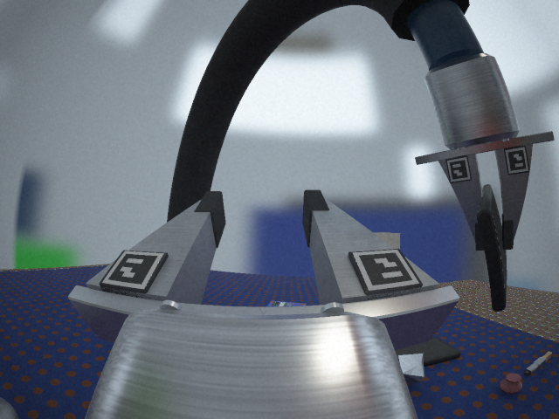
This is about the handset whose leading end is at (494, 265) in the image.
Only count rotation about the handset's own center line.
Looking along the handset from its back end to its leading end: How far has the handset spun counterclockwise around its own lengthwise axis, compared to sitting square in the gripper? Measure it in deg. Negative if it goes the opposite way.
-12.2
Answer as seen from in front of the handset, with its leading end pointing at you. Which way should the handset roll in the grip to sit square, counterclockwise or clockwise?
Clockwise
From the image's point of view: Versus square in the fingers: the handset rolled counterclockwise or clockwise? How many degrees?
12.2° counterclockwise
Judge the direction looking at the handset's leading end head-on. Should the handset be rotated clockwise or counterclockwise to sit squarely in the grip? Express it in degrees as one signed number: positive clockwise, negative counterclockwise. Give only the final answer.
12.2
